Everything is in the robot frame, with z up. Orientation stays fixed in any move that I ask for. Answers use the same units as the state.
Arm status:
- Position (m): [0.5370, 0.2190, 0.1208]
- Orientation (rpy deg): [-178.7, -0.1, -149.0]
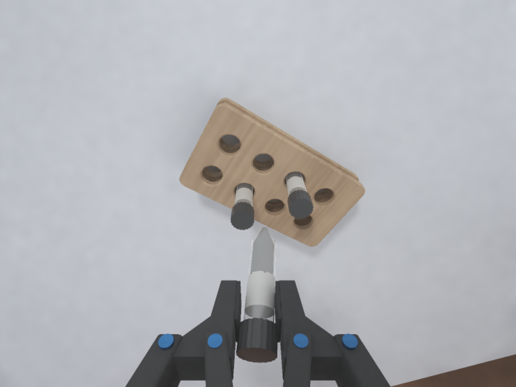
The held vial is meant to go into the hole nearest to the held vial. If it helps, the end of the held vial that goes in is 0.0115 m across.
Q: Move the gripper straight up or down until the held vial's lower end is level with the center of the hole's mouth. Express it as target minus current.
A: [0.0000, 0.0000, -0.0592]
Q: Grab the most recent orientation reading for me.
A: [-178.7, -0.1, -149.0]
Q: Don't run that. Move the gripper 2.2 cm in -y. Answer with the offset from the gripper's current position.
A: [0.0000, -0.0220, 0.0000]
